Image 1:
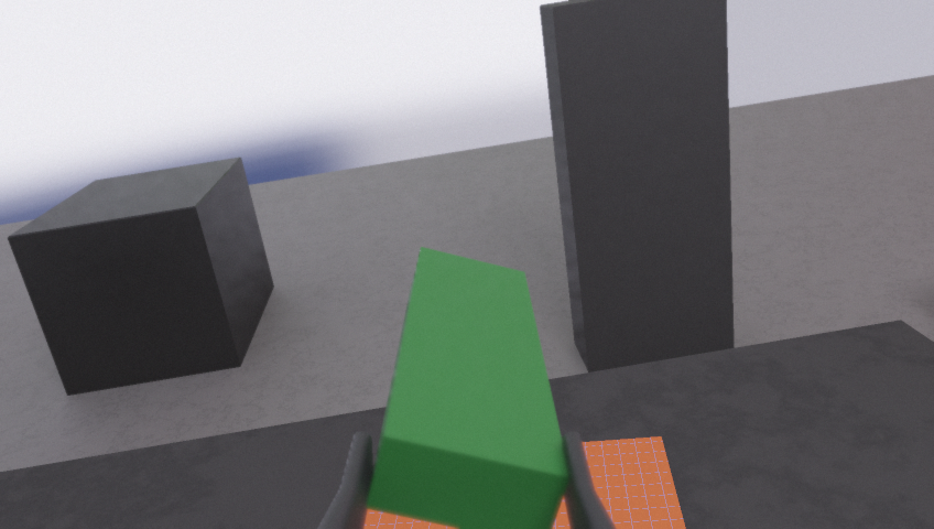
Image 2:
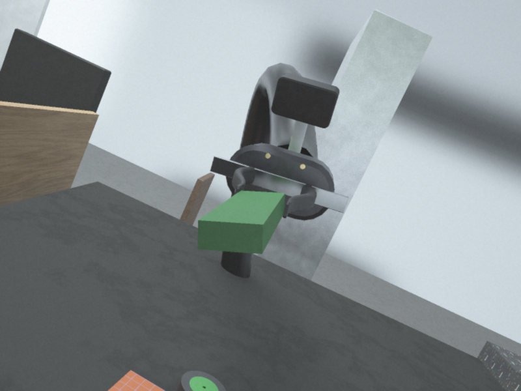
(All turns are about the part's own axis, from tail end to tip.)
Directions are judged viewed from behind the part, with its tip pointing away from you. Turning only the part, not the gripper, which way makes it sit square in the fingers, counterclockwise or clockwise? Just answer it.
counterclockwise
